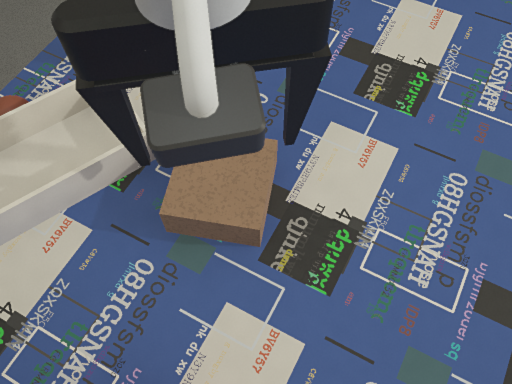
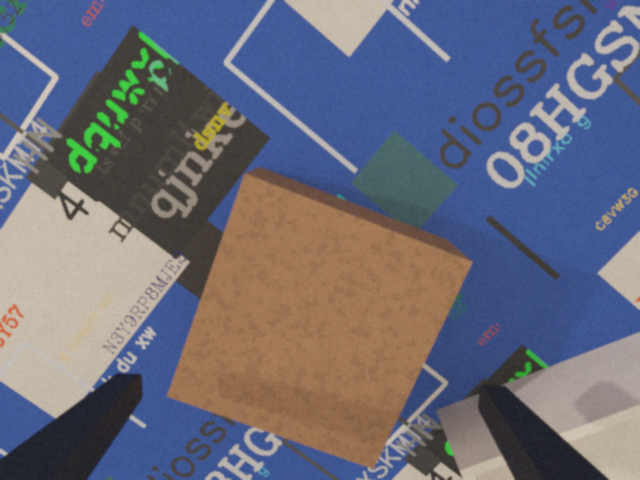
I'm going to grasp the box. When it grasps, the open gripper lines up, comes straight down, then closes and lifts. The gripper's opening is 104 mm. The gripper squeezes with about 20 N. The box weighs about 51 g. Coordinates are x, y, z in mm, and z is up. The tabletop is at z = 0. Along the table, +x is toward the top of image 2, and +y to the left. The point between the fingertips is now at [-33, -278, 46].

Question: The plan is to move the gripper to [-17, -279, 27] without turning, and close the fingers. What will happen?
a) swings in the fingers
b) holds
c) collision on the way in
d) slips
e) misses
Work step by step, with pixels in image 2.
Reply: Open fingertips: [162, 314] and [466, 323]
Their height above the table: 27 mm
Way in: clear.
The fingers overlap it by 6 mm from their tips.
Width at the pads: 84 mm
Once gripped, the pads press on it about 20° from head-on.
Weight: about 51 g
Center of mass: [315, 313], 2 mm horizontally from the middle of where it's gripped
The pads can hold that.
Answer: b

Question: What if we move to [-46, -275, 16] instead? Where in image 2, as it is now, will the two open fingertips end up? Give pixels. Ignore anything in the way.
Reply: [168, 374] and [442, 383]

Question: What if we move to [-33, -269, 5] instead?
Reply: [160, 330] and [422, 338]
